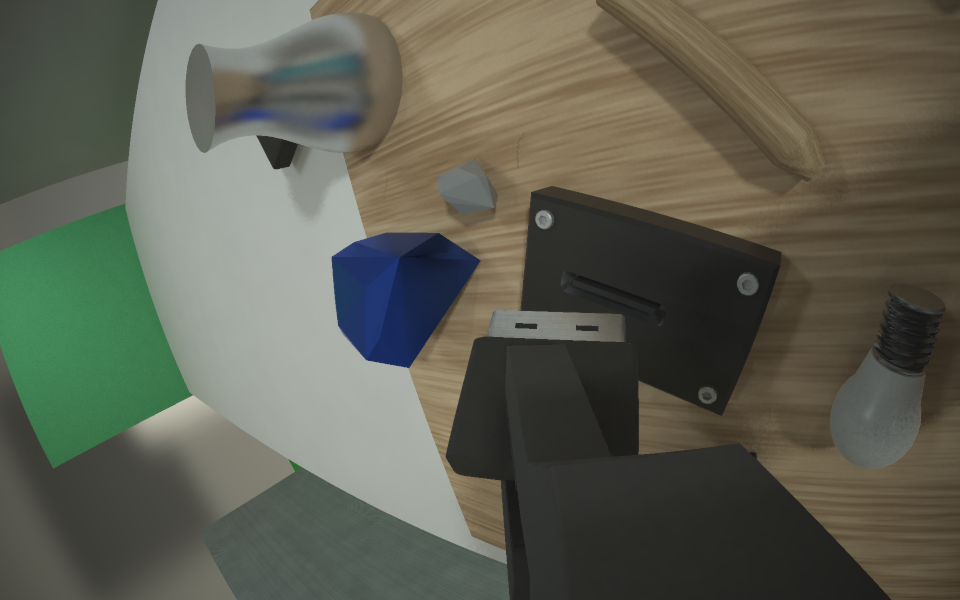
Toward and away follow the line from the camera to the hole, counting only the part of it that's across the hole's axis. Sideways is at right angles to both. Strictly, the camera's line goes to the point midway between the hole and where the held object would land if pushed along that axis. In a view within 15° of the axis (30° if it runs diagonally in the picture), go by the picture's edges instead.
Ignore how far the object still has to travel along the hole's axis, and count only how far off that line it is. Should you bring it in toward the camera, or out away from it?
In toward the camera
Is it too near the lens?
No
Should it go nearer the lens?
Yes
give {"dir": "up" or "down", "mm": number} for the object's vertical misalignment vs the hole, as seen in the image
{"dir": "up", "mm": 3.8}
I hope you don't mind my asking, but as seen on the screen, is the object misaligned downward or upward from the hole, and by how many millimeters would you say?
Upward, 3.8 mm
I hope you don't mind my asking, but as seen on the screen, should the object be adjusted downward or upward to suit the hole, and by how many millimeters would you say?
Downward, 3.8 mm
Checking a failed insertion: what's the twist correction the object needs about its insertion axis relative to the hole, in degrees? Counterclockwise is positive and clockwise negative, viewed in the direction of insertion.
-3°
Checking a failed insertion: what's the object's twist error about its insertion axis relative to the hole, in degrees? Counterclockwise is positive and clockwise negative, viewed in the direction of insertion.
3°
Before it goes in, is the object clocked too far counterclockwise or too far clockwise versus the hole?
counterclockwise
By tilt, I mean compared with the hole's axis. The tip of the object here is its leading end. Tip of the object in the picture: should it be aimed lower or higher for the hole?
lower
